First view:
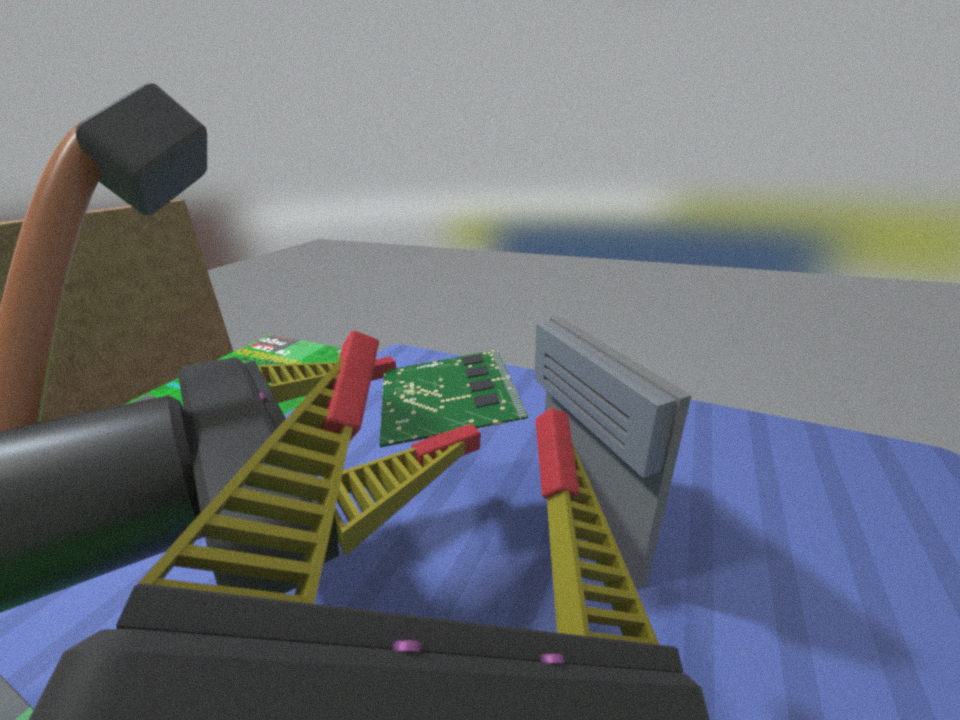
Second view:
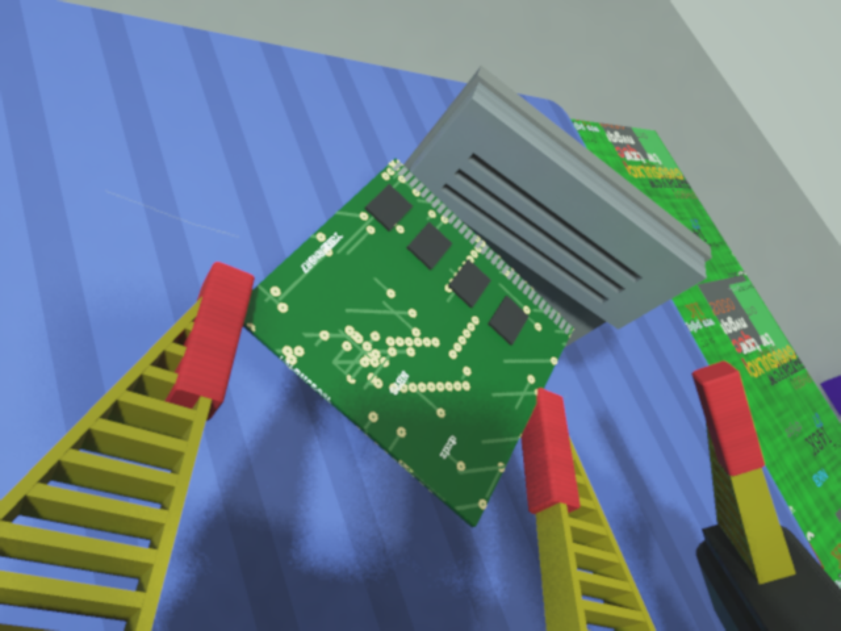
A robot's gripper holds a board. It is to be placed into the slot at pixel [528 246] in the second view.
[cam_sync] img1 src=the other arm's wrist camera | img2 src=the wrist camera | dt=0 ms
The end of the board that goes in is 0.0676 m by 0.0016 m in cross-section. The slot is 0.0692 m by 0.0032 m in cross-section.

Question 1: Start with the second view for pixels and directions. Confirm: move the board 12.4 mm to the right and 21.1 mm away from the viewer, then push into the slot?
No. Tilt the board's back end 14° to the right and 2° away from the viewer, pivoting on its leading end. Then make that move, and guide it straight in.
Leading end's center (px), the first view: [510, 379]
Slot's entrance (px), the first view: [578, 407]
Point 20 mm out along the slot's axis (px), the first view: [544, 417]
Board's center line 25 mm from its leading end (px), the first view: [462, 388]
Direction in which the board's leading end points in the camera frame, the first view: [0.98, -0.18, 0.08]
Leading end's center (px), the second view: [485, 245]
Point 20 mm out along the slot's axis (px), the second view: [520, 289]
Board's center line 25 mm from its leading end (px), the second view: [444, 301]
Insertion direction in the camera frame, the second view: [0.25, -0.72, 0.65]
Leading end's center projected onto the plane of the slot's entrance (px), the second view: [501, 186]
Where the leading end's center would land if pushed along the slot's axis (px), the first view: [557, 368]
